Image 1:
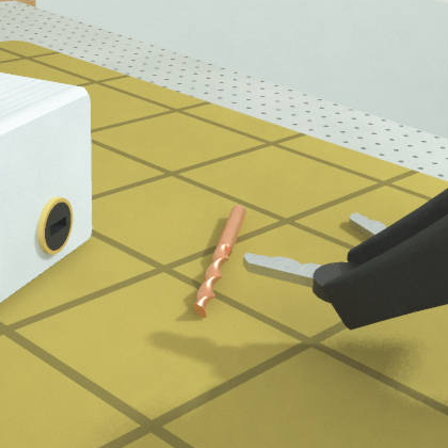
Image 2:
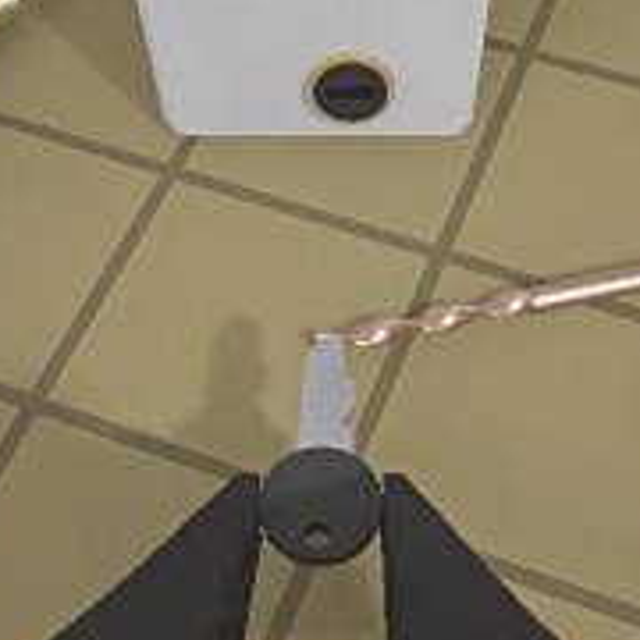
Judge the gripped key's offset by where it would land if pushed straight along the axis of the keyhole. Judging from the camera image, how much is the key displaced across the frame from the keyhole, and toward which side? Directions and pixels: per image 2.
2.3 mm toward the left

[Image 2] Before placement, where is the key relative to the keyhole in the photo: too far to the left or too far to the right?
It's too far to the left.

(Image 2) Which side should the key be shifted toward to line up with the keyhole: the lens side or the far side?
the far side

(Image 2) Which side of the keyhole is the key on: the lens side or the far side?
the lens side

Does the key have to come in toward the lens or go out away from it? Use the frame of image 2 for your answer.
out

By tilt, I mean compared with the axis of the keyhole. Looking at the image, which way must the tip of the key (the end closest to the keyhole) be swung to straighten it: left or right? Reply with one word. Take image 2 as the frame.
left

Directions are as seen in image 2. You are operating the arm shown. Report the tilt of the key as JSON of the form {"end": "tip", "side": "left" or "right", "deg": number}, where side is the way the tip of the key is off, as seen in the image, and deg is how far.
{"end": "tip", "side": "right", "deg": 4}

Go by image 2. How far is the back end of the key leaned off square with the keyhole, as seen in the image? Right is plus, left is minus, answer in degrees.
-4°
